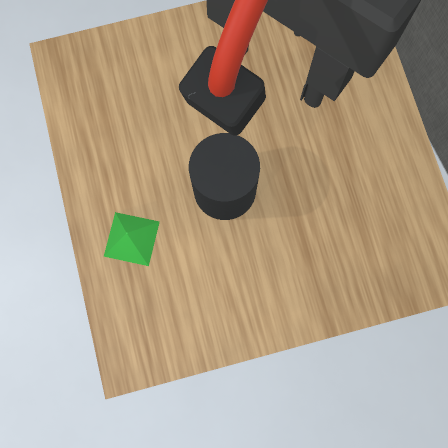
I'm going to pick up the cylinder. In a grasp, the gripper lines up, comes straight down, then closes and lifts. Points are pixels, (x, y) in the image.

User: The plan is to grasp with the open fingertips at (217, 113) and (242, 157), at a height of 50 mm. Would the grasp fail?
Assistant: Yes.
